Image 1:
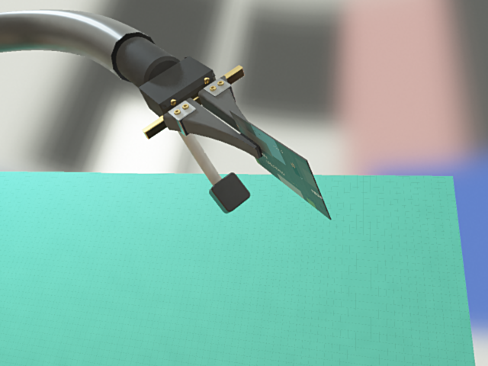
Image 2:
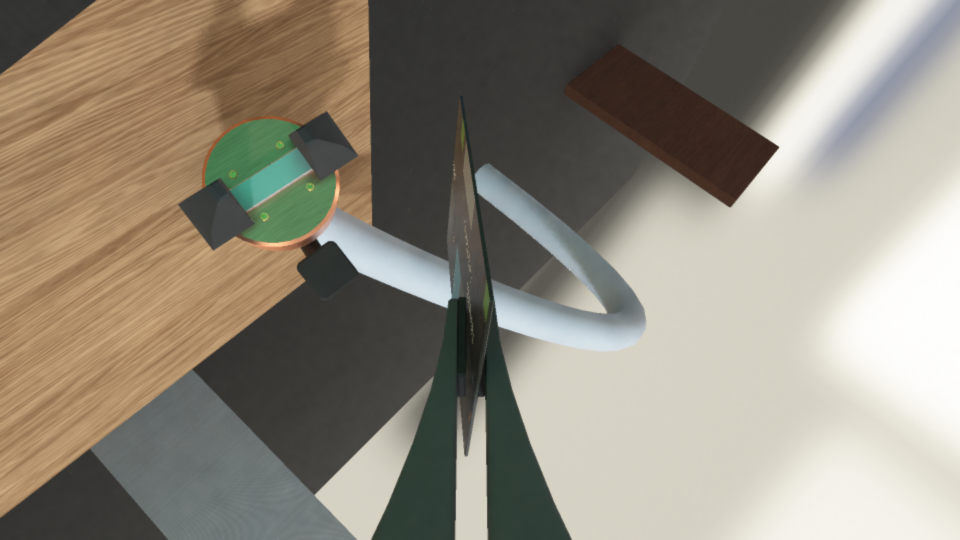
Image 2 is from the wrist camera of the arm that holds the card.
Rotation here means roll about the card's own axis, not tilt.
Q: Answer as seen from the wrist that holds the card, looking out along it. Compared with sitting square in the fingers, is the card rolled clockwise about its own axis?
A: yes
